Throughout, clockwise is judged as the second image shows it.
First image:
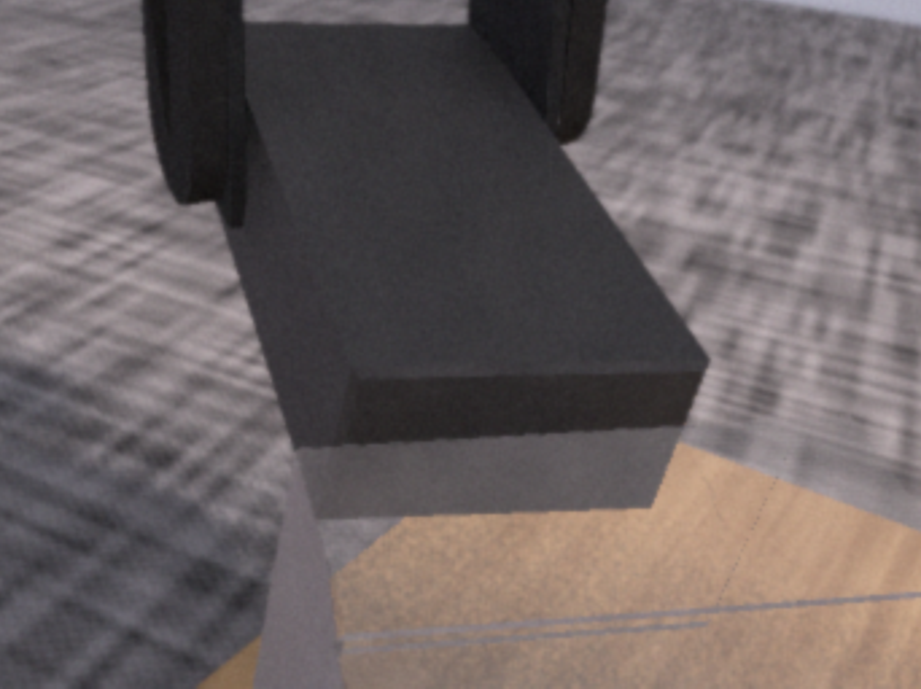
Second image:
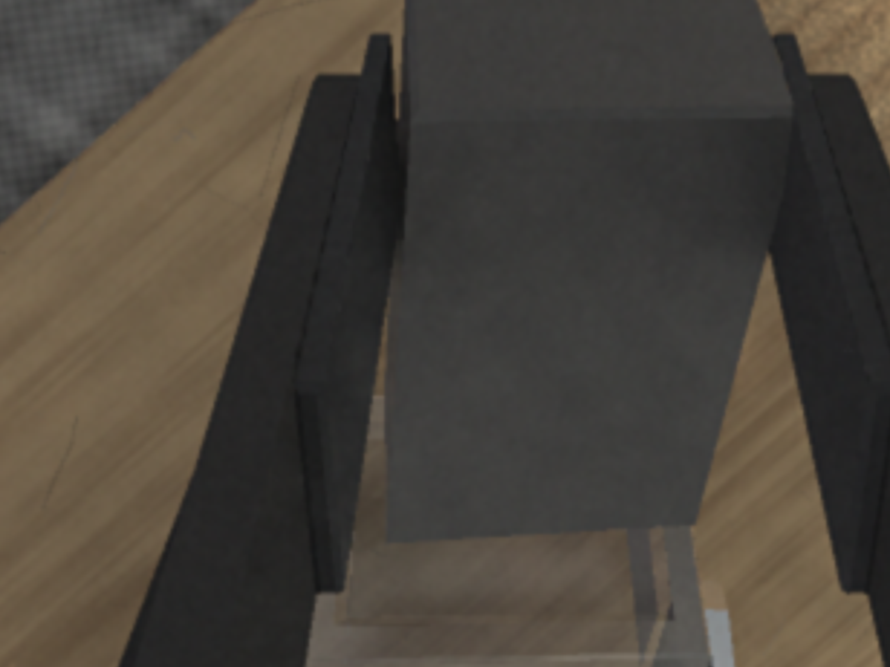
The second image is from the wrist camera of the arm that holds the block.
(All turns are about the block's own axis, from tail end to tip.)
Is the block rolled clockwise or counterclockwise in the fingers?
Counterclockwise
